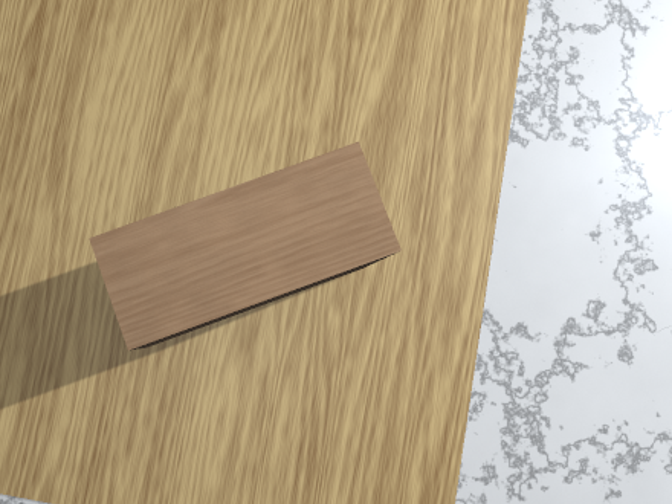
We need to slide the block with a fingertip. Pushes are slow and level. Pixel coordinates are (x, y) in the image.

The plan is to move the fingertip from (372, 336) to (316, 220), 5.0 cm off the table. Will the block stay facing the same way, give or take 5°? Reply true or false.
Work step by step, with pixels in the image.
In the image, it goes mostly up.
The center of mass is at (241, 255).
The push's line passes right of the center of mass.
Pushing up, right of the center of mass, turns it counterclockwise.
Answer: false
